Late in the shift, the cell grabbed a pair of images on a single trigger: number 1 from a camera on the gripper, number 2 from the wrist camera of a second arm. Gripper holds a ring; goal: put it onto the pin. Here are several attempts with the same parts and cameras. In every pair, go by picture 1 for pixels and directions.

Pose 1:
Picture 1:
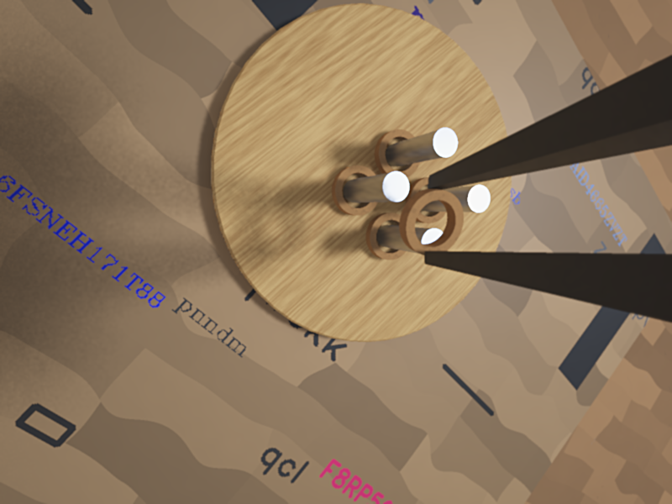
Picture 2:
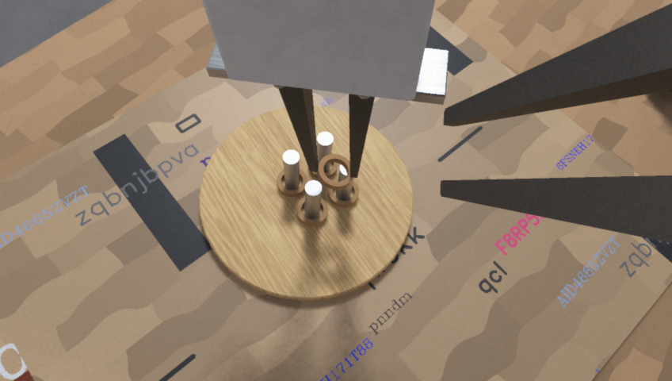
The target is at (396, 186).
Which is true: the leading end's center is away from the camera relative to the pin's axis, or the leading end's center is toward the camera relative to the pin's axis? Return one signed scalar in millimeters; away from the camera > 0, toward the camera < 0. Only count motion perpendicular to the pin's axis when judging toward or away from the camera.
+4

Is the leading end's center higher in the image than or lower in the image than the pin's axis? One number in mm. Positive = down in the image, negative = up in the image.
+12

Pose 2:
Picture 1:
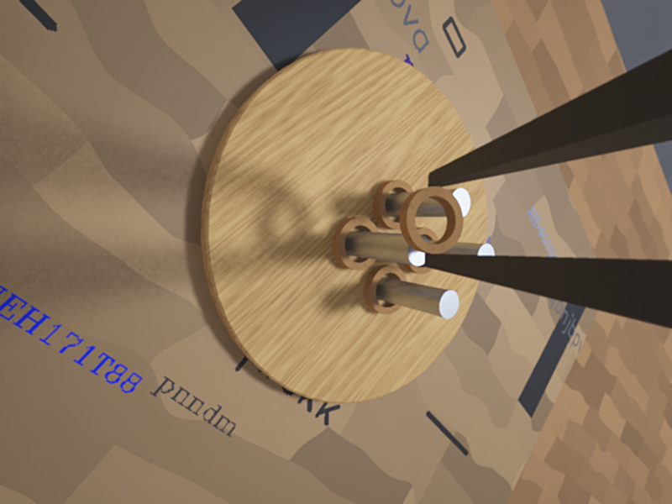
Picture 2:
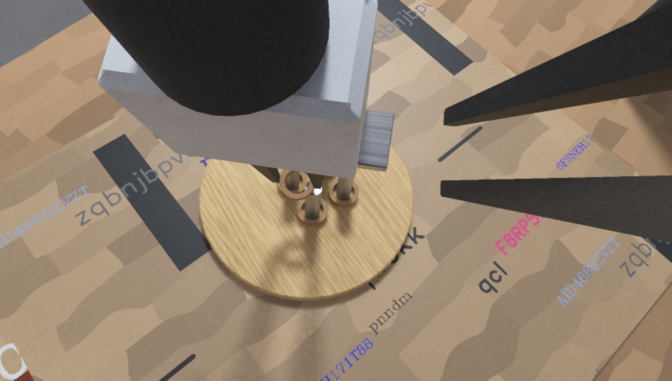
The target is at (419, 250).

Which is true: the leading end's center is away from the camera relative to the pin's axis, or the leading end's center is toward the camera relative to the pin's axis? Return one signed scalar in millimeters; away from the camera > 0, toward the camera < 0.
0

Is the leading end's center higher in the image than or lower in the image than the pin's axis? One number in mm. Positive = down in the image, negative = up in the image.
-10

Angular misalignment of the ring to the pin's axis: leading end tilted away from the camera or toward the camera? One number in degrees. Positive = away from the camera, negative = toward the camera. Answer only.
+13.1

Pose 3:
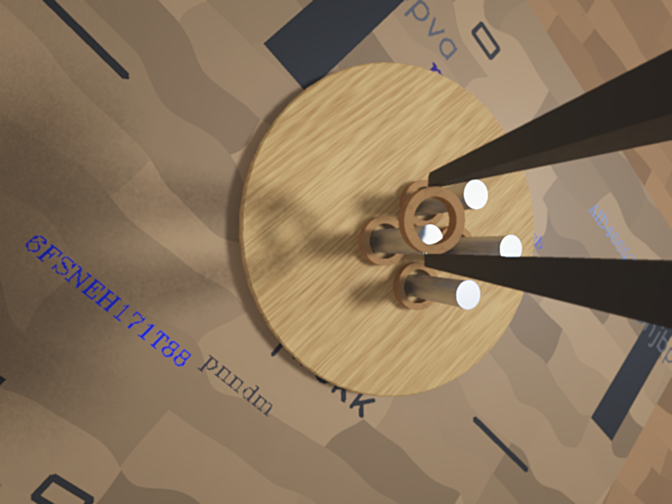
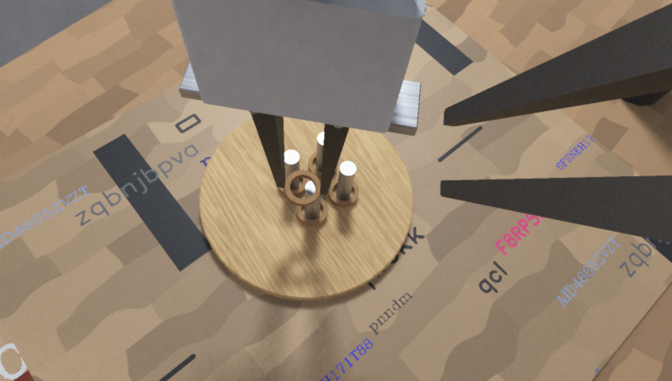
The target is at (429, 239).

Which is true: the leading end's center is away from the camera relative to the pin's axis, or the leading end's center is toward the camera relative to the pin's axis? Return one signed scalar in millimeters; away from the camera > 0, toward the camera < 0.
-5

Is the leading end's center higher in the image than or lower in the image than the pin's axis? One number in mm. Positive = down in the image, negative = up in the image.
-7

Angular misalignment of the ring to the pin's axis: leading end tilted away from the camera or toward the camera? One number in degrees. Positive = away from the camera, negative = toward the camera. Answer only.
+6.3

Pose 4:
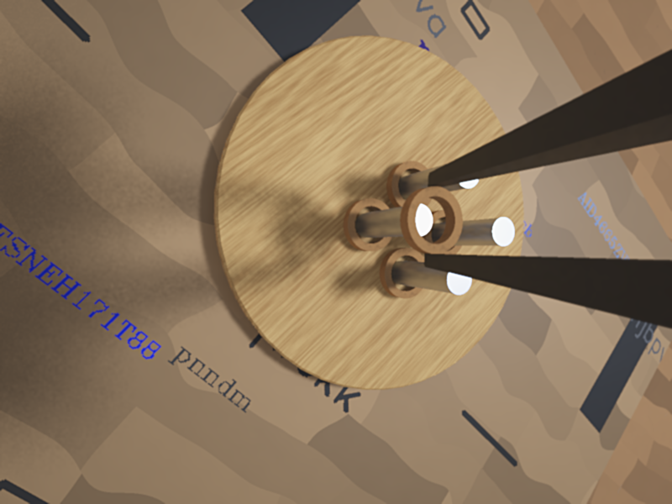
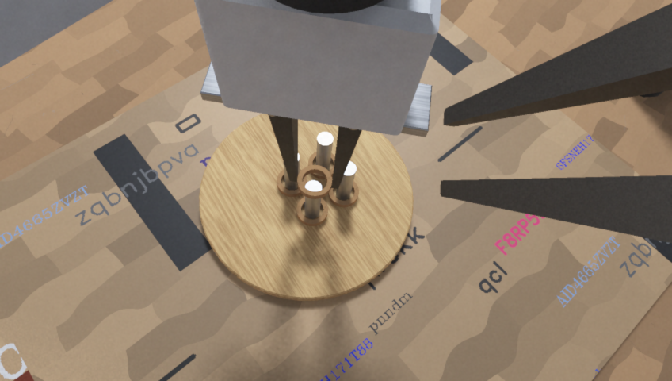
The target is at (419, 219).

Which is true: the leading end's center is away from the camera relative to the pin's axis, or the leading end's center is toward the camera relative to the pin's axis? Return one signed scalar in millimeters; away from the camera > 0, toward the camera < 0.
+3

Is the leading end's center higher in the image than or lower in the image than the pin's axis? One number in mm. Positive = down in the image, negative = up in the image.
+1

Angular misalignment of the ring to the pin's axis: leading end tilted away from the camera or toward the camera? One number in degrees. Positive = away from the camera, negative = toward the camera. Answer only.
-0.5
